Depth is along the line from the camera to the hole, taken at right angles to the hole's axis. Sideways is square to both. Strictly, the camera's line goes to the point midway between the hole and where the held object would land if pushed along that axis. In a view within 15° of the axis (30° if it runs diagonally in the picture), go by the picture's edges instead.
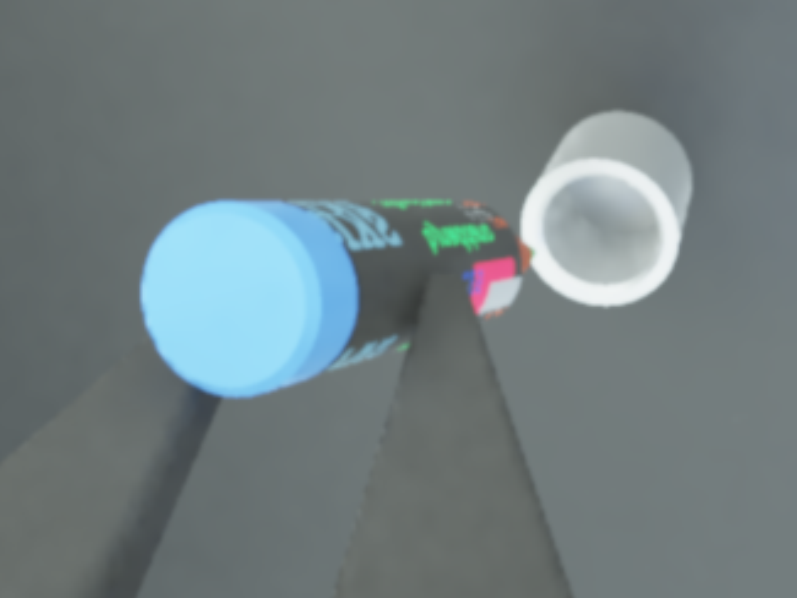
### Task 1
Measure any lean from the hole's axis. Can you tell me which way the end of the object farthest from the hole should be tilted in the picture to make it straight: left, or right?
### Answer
Right
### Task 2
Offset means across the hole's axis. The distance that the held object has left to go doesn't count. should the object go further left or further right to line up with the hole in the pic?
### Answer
further right
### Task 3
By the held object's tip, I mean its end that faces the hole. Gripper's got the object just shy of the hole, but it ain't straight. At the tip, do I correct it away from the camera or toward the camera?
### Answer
Toward
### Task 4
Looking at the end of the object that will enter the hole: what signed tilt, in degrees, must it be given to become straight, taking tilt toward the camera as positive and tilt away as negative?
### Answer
17°
